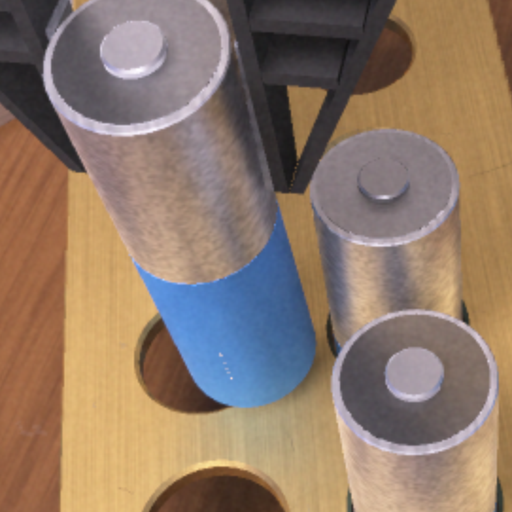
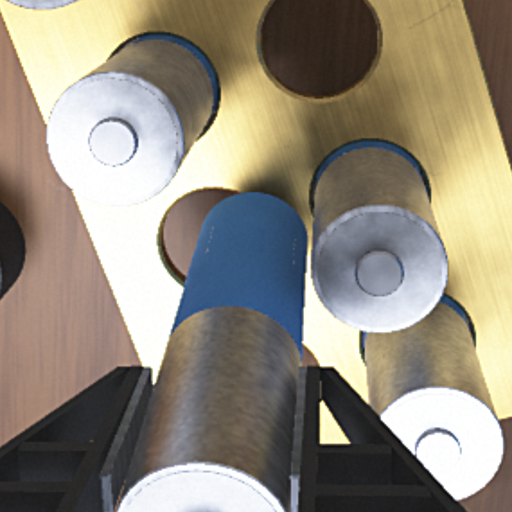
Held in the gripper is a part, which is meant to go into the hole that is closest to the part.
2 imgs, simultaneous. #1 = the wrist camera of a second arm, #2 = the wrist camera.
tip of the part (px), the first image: (251, 347)
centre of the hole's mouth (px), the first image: (205, 351)
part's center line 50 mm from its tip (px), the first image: (171, 143)
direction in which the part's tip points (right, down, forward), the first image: [0.09, 0.48, 0.88]
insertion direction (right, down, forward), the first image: [0.07, 0.57, 0.82]
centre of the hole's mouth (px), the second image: (215, 243)
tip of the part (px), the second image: (254, 240)
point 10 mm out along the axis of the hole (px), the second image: (207, 265)
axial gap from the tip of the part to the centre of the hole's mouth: 1.1 mm
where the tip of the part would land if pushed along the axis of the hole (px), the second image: (254, 238)
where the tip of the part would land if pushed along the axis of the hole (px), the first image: (252, 352)
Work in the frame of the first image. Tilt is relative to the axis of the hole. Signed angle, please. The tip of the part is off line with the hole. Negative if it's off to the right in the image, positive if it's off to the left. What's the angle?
-3°
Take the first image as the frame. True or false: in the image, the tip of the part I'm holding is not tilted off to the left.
True
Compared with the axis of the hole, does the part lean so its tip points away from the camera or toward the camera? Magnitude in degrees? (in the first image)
away, 6°
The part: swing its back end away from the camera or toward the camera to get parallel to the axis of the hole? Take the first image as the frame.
away
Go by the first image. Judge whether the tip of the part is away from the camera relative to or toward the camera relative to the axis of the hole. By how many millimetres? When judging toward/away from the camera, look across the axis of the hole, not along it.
toward, 2.5 mm
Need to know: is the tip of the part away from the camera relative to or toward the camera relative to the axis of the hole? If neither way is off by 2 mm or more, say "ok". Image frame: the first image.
toward
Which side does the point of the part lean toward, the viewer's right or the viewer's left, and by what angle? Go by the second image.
The viewer's left, 2°
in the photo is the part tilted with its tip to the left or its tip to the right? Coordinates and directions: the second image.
left
